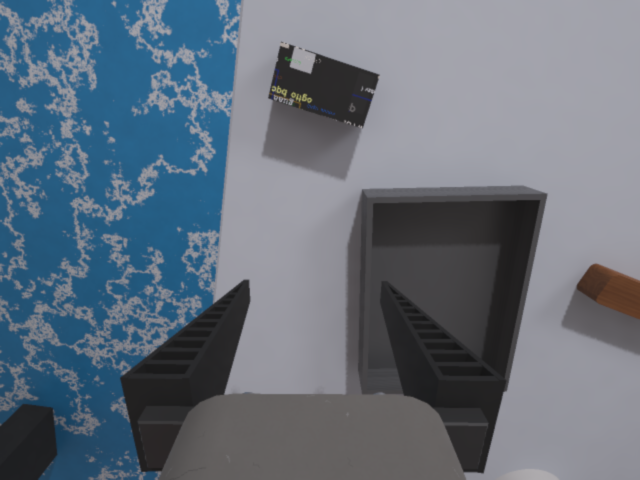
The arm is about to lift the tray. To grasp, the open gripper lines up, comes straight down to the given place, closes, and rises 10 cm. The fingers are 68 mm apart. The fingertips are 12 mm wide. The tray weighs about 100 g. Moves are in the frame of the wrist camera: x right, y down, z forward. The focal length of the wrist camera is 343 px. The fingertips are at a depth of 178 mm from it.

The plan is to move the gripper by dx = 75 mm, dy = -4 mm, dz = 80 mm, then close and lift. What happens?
A finger hits the tray on the way in.
